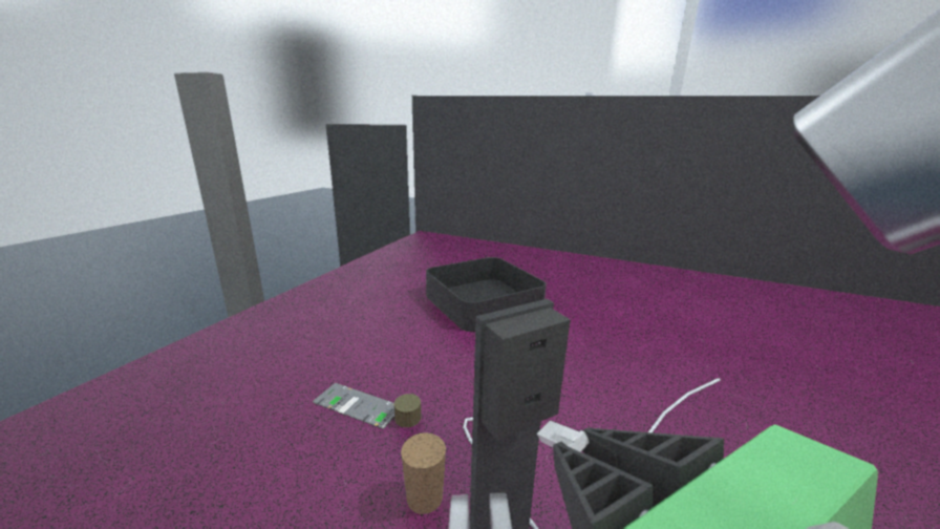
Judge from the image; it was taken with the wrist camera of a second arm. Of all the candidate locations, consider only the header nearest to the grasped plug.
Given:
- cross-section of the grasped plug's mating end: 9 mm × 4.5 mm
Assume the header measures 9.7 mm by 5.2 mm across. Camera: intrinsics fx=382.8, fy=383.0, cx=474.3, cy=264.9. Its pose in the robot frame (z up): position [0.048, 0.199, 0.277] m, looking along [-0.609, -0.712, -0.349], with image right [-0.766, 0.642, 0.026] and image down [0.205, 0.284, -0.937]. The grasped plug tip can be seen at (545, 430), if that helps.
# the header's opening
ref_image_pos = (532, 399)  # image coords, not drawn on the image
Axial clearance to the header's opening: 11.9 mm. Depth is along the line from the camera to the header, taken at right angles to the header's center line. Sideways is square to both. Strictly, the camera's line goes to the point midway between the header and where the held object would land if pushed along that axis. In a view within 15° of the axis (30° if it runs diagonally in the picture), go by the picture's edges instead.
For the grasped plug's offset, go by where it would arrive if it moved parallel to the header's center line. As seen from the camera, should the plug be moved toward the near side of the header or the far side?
near

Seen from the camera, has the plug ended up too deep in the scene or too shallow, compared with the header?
Too deep

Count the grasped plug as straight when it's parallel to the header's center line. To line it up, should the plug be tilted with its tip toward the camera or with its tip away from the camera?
Tilt it 21° with its tip toward the camera.

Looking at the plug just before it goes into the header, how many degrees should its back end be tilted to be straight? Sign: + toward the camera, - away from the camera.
-21°

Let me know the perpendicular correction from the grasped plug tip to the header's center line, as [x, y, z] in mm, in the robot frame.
[-0.9, 0.2, 8.9]

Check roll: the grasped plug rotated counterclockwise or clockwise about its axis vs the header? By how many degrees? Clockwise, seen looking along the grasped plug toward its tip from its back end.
21° counterclockwise

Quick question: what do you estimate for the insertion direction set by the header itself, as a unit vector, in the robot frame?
[-0.18, -0.98, 0.00]

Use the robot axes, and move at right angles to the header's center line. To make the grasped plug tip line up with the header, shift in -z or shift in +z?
+z

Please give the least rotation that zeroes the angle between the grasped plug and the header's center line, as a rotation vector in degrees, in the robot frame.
[-25, 5, 1]

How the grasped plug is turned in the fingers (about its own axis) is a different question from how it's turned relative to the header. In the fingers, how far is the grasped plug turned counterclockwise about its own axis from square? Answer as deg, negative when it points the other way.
20

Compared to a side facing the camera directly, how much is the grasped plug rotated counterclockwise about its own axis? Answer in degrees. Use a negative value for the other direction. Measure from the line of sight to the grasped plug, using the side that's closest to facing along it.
-32

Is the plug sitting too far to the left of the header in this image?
Yes

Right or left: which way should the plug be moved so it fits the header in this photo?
right

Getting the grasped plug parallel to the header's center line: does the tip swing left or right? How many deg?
15° right

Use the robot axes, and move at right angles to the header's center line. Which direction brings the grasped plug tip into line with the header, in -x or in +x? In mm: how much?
0.9 mm -x
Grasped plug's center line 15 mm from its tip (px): (566, 440)
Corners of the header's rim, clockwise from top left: (525, 398), (541, 392), (540, 400), (524, 407)
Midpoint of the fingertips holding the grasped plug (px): (571, 446)
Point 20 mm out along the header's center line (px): (560, 426)
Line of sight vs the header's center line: 54°
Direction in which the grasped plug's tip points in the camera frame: [-0.45, 0.12, 0.89]
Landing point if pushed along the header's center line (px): (529, 414)
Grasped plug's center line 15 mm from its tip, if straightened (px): (567, 453)
